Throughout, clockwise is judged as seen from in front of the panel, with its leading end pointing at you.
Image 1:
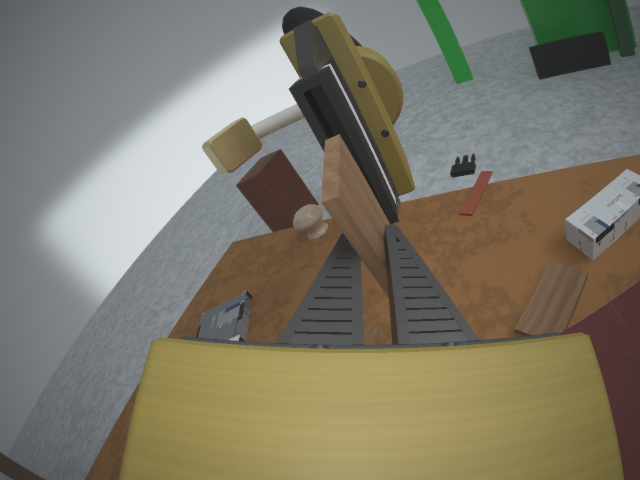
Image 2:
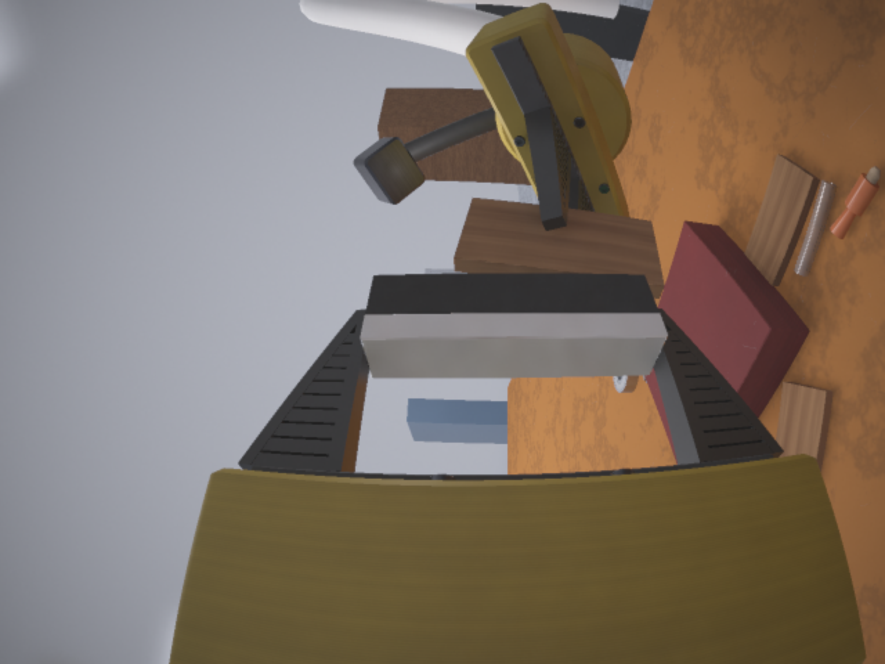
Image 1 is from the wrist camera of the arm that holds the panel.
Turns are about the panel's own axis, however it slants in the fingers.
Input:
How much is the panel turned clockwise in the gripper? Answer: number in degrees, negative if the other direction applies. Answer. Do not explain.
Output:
27

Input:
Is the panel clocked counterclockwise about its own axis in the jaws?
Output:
No
